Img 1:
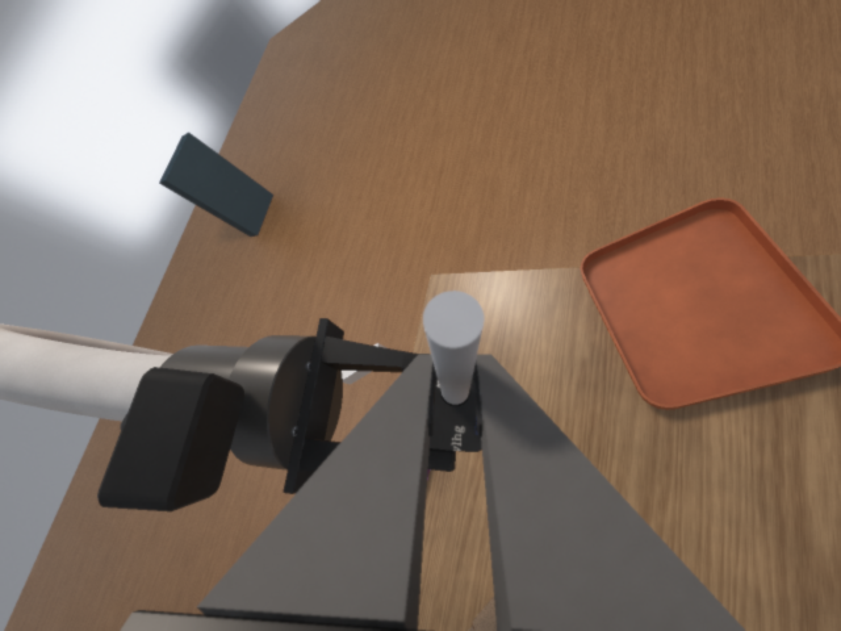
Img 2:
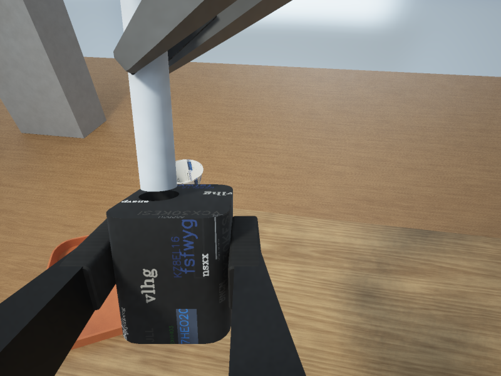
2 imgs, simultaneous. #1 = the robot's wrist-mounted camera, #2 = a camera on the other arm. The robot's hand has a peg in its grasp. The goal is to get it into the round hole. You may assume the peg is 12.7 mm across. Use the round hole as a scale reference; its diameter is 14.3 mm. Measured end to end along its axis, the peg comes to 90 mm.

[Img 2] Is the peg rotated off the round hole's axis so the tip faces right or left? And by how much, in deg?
0°
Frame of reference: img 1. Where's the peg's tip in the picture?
[455, 390]
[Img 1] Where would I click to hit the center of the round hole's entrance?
[455, 391]
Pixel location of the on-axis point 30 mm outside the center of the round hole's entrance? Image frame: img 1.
[455, 378]
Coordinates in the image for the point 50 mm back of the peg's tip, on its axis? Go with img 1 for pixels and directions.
[454, 364]
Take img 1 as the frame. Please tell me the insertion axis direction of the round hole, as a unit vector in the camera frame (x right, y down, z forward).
[0.09, 0.33, 0.94]
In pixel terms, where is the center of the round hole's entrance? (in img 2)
[159, 195]
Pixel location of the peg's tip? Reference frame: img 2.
[159, 186]
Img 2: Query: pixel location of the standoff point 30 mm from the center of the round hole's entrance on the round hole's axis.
[152, 109]
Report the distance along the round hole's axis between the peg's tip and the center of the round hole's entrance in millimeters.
3 mm
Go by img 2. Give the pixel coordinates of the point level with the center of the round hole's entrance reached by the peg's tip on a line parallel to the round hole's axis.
[159, 195]
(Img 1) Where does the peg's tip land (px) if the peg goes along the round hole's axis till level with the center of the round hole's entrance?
[455, 391]
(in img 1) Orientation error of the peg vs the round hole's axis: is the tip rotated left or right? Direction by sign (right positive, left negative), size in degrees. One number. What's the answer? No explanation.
0
